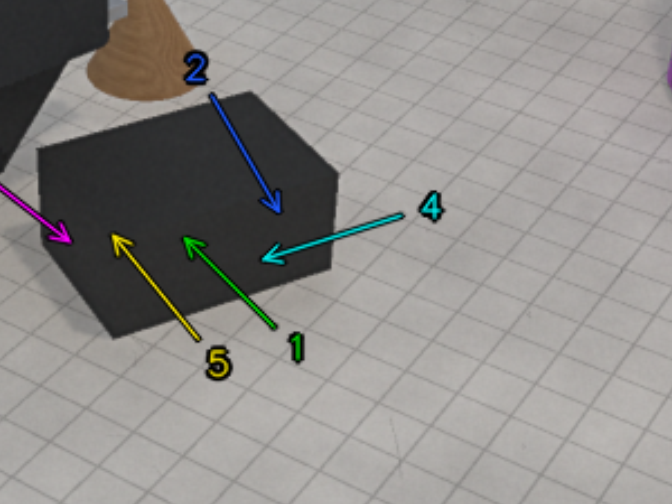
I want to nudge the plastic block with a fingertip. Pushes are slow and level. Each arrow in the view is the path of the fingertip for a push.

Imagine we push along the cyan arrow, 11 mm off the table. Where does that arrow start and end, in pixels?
From (401, 215) to (263, 259)

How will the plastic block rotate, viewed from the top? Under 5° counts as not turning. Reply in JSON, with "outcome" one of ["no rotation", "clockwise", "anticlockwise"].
{"outcome": "clockwise"}
